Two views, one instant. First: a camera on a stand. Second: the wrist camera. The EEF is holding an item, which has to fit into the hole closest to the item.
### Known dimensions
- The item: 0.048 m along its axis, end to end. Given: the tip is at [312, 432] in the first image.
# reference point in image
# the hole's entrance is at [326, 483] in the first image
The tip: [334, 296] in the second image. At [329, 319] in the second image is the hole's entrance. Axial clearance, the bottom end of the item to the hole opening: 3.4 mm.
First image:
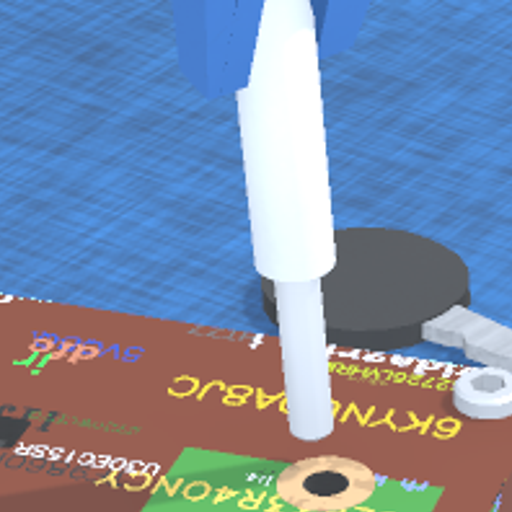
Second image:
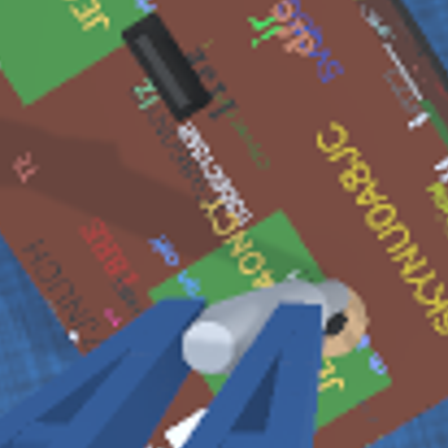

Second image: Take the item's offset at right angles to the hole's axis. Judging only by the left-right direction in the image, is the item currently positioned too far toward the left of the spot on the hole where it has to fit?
No

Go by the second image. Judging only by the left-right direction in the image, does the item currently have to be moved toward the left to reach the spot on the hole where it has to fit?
Yes

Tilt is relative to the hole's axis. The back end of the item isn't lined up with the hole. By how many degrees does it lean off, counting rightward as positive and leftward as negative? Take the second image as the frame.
-1.8°

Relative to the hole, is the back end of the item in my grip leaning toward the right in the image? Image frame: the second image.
No

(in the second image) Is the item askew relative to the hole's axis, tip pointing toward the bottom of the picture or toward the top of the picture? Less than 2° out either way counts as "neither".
neither

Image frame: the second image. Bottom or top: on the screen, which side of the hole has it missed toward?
top

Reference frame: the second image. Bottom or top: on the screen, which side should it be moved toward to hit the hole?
bottom
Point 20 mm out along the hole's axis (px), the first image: [316, 294]
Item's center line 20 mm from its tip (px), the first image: [293, 242]
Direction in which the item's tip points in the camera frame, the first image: [-0.03, 0.80, 0.60]
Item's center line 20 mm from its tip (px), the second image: [290, 313]
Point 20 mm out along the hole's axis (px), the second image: [292, 343]
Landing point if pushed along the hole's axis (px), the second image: [339, 292]
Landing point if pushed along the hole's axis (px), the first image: [314, 464]
